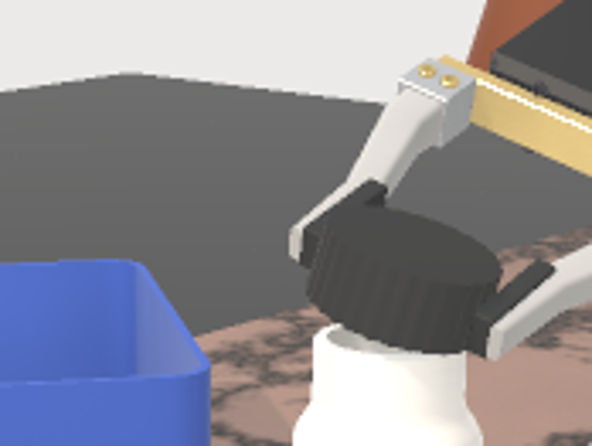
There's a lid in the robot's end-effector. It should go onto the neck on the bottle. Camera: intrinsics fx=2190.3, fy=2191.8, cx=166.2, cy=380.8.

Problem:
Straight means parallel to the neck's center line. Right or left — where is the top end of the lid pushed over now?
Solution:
It is pushed over to the right.
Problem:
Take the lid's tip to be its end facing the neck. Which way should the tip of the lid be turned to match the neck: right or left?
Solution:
Right
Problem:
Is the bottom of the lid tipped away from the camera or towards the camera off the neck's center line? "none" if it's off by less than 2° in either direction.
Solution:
away
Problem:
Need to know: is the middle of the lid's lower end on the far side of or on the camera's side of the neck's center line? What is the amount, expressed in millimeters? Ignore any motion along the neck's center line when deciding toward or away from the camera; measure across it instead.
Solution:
Unclear from this view: somewhere between 5 mm to the camera's side and 11 mm to the far side. A closer look or another angle would help.
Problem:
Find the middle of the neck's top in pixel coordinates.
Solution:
[389, 337]
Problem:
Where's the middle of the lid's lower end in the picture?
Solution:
[392, 312]
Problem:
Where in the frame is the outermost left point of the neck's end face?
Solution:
[315, 336]
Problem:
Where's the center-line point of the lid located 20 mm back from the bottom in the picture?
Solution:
[414, 245]
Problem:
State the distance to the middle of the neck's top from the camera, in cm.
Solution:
59.4 cm
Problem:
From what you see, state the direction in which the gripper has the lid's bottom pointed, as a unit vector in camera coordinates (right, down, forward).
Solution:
[-0.25, 0.88, 0.41]
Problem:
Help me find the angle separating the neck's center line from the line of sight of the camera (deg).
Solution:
75°
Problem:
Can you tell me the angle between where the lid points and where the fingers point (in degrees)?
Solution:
71°
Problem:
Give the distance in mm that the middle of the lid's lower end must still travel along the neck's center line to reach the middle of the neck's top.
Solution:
8 mm
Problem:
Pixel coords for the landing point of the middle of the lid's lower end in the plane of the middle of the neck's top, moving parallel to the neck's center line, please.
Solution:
[392, 339]
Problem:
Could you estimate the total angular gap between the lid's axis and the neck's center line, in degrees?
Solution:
18°
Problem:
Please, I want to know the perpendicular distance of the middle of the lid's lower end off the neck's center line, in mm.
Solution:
2 mm
